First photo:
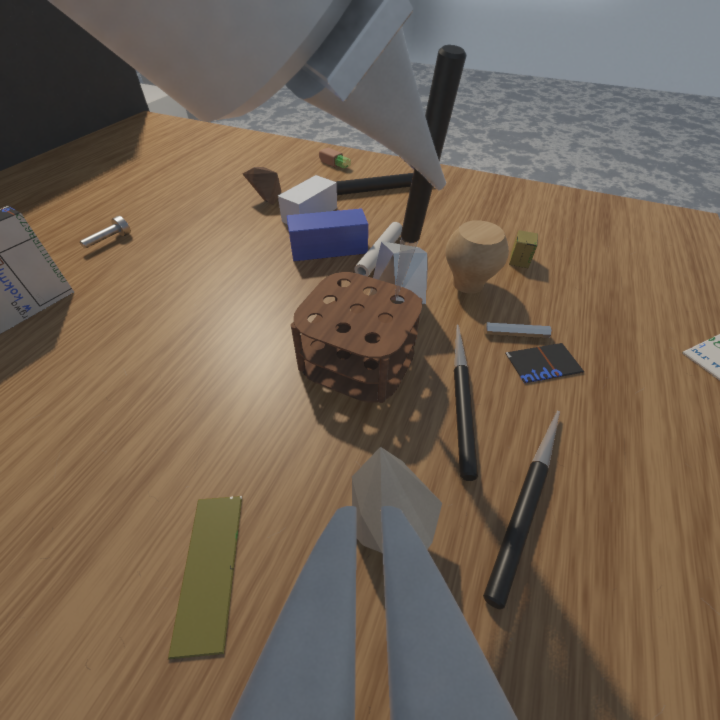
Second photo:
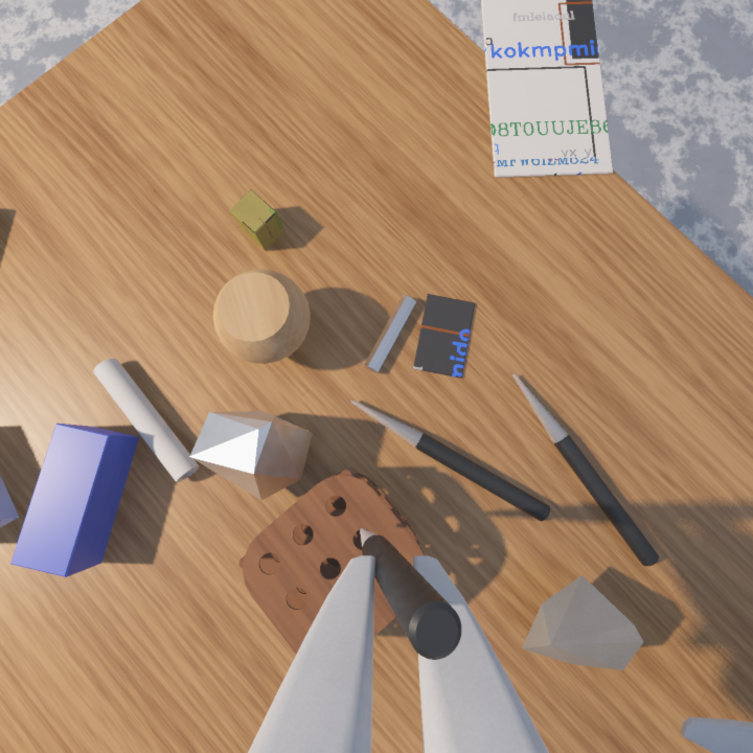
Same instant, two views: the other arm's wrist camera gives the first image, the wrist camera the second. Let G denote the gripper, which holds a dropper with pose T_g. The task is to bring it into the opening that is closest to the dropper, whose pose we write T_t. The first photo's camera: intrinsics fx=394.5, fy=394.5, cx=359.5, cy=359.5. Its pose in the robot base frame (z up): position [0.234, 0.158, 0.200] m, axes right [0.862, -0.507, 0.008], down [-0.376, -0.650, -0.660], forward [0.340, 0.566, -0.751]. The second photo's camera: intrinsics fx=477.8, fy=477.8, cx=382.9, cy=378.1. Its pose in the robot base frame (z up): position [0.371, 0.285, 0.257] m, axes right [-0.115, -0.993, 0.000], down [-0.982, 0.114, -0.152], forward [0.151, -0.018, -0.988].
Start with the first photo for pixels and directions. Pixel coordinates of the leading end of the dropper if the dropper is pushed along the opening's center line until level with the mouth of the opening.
[394, 314]

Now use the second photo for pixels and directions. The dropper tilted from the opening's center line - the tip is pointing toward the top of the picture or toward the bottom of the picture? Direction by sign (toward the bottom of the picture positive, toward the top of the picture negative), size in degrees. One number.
1

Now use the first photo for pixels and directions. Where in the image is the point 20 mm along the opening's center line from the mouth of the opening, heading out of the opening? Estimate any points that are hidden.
[387, 290]

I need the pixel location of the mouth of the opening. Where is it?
[385, 317]

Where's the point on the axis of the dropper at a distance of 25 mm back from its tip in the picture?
[404, 263]

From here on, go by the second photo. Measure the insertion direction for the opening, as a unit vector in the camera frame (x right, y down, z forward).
[0.00, 0.15, 0.99]

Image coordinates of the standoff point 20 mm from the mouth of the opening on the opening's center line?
[361, 548]

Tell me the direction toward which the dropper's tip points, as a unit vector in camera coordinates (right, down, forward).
[-0.15, 0.16, 0.97]

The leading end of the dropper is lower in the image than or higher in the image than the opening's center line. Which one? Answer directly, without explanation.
Higher

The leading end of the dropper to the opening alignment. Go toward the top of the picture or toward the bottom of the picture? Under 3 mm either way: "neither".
Down

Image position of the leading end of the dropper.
[362, 530]

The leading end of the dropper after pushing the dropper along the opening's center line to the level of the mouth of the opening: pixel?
[363, 525]

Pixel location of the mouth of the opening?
[363, 539]

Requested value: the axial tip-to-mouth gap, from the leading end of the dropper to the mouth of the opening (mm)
14

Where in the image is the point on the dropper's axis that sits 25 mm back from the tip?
[369, 540]

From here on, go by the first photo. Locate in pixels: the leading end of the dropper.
[396, 296]

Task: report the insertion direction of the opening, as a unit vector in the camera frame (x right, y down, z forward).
[-0.01, 0.66, 0.75]

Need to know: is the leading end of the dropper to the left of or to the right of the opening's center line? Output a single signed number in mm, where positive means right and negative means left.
5

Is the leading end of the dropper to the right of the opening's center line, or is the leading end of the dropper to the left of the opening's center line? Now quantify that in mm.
5 mm right

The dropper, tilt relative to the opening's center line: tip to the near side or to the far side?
Far side
